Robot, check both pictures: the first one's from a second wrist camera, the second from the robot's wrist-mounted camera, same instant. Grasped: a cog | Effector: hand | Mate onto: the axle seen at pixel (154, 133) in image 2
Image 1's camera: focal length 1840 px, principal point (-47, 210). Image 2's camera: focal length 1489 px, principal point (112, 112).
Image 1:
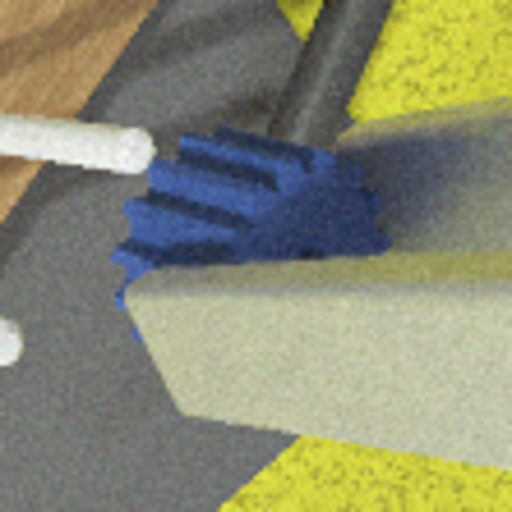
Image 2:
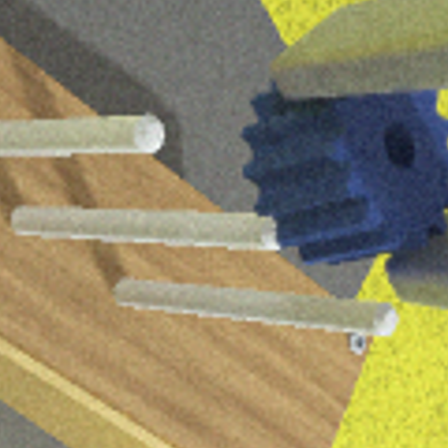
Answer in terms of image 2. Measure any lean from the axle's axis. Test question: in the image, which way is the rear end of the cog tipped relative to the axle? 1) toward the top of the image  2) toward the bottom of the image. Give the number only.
1
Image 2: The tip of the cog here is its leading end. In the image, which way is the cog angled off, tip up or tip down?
Tip down
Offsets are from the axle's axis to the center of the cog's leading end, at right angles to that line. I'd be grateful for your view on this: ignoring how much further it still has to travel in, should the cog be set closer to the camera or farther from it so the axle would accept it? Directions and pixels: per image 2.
closer
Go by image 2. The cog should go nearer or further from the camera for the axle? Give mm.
Nearer, 8.1 mm.
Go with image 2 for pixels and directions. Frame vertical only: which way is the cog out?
Toward the bottom
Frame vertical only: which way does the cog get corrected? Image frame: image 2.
Toward the top
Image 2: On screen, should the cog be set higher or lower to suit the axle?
higher
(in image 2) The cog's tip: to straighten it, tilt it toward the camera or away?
Away, by 6°.
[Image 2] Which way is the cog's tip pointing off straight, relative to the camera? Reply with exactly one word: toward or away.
toward
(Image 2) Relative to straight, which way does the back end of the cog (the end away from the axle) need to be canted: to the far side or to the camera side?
Camera side
